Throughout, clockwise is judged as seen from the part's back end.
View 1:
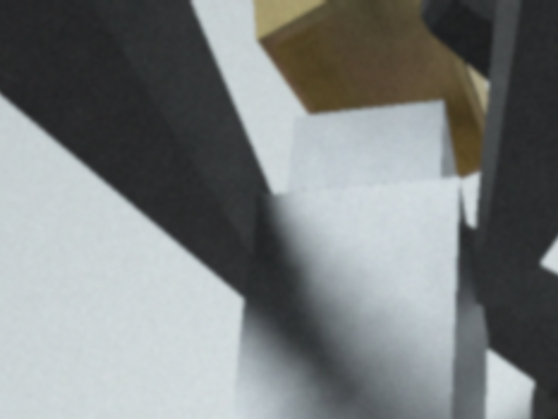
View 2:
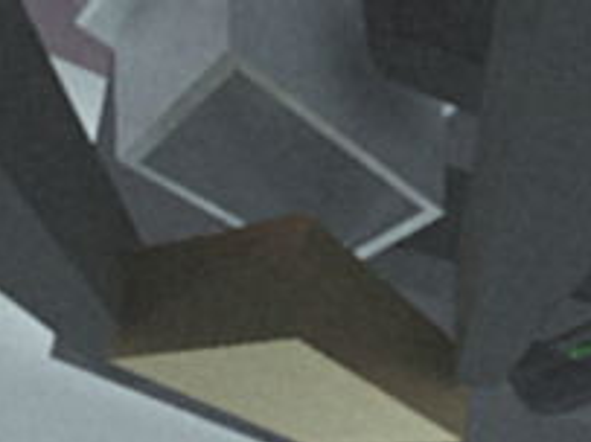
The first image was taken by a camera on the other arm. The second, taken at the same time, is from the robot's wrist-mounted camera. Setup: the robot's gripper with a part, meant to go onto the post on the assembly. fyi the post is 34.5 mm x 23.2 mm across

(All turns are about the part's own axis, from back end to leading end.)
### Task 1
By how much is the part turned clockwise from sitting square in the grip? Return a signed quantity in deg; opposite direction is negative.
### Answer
-31
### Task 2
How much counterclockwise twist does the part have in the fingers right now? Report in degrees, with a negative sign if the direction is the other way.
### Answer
31
